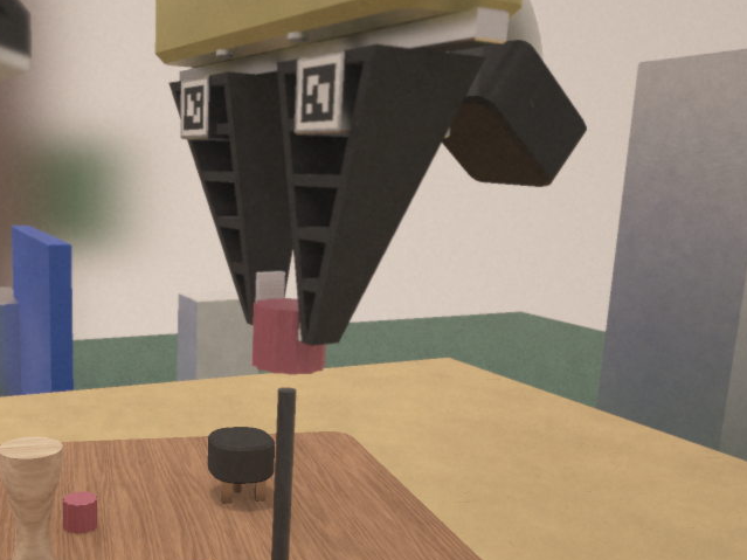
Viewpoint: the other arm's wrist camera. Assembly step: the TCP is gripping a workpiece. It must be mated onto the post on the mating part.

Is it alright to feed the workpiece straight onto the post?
Yes. It's lined up and straight, so slide it straight on.
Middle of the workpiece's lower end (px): (288, 365)
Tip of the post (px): (287, 389)
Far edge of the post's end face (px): (287, 387)
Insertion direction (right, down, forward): [-0.02, 0.98, 0.19]
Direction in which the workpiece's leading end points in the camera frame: [-0.02, 0.98, 0.19]
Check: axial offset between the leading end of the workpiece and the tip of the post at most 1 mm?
No
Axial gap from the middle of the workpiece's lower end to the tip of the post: 7.1 mm
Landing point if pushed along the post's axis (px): (287, 389)
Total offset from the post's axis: 0.0 mm
